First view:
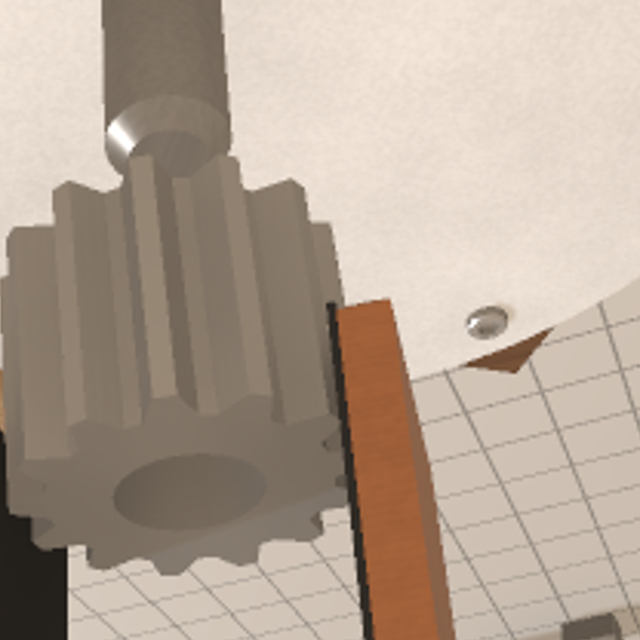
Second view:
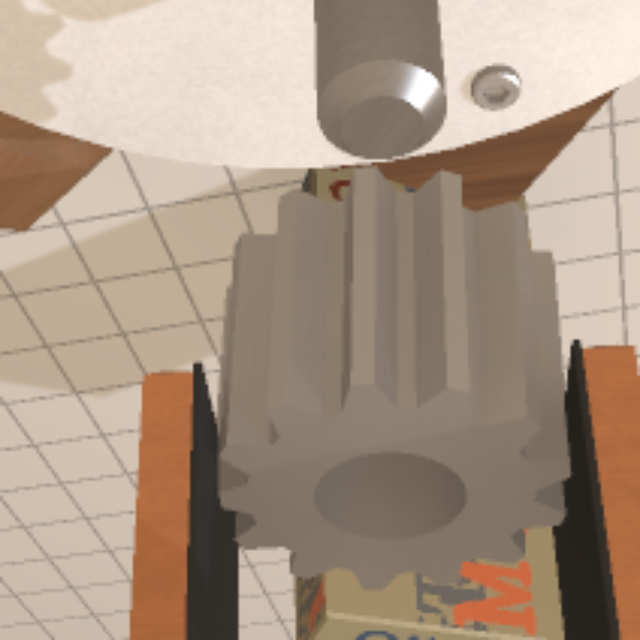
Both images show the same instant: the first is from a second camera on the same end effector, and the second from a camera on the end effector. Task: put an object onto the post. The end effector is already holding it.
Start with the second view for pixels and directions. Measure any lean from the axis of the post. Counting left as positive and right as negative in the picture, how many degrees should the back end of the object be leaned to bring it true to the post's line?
-2.2°
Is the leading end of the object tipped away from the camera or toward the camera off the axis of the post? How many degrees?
2.9° away
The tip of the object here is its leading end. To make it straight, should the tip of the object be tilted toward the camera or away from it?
The tip should be tilted 2.9° toward the camera.
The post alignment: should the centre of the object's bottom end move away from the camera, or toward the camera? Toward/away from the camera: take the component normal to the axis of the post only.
Toward
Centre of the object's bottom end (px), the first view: (165, 269)
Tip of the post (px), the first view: (168, 160)
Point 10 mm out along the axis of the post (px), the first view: (173, 248)
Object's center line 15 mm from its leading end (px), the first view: (182, 427)
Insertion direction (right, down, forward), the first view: [-0.01, -0.87, 0.48]
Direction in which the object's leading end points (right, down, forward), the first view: [-0.06, -0.89, 0.45]
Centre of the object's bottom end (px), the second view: (389, 290)
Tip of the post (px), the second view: (382, 128)
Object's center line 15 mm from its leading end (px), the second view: (389, 435)
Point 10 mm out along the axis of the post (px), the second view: (387, 216)
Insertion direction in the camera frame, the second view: [-0.01, -0.87, 0.48]
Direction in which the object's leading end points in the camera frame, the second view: [0.03, -0.85, 0.52]
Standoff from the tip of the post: 15 mm
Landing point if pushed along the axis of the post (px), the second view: (382, 157)
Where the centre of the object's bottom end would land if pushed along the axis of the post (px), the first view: (159, 133)
